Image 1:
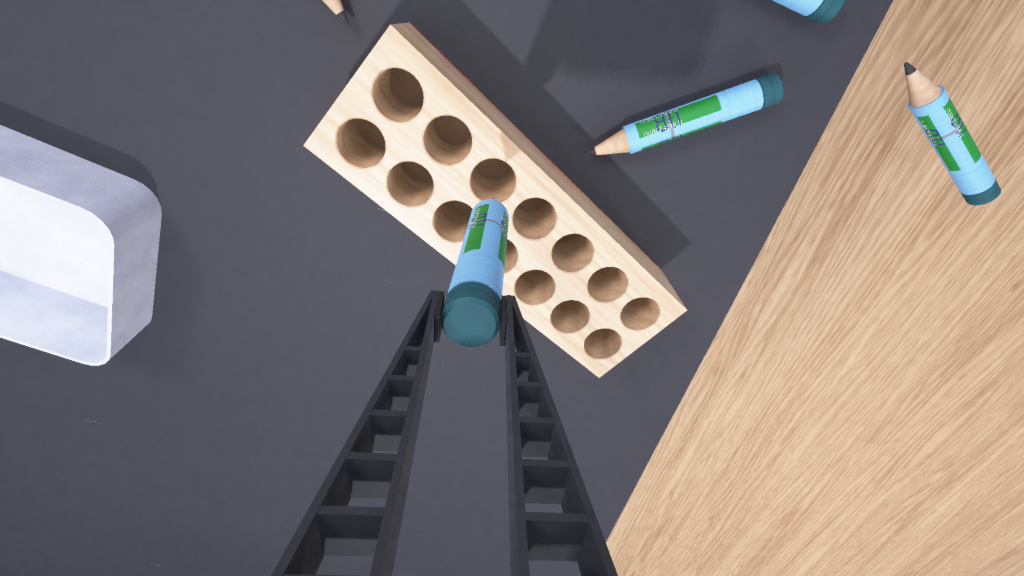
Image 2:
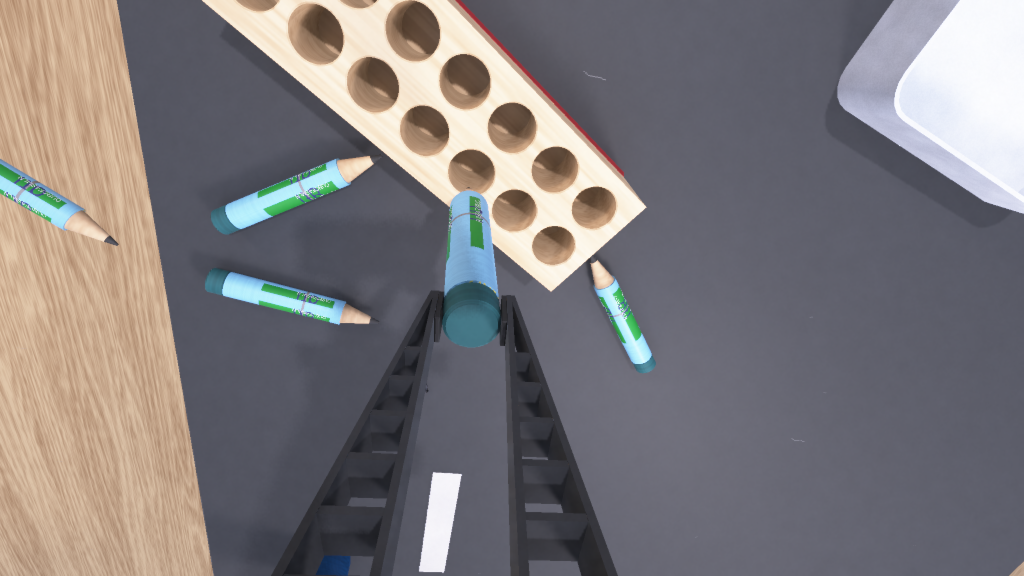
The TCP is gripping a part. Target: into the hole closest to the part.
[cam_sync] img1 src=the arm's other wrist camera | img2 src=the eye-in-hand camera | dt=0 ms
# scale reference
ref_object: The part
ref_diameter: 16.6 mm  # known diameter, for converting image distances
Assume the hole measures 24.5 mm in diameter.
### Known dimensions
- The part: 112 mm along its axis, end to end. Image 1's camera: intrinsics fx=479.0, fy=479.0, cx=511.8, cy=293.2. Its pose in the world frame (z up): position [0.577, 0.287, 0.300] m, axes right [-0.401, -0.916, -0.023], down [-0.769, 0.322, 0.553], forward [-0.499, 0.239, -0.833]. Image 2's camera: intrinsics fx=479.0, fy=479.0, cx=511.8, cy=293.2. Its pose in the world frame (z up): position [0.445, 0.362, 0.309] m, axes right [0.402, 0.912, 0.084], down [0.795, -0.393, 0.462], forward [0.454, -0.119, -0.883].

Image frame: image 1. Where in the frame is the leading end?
(493, 199)

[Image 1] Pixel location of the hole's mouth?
(493, 182)

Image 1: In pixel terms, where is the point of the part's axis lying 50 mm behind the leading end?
(485, 239)

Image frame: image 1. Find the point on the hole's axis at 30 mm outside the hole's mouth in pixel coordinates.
(493, 201)

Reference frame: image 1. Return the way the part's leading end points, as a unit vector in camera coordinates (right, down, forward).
[0.02, -0.49, 0.87]

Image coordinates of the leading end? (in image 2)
(468, 188)

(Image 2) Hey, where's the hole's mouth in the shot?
(471, 173)

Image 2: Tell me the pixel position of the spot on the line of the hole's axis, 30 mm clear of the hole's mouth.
(468, 192)

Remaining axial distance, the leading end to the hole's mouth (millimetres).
26.0 mm

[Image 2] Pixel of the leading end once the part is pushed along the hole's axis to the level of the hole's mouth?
(471, 172)

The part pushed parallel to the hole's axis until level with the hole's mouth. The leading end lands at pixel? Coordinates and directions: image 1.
(493, 182)

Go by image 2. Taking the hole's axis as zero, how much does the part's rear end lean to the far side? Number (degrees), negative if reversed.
1

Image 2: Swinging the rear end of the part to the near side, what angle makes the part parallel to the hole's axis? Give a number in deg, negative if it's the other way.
1
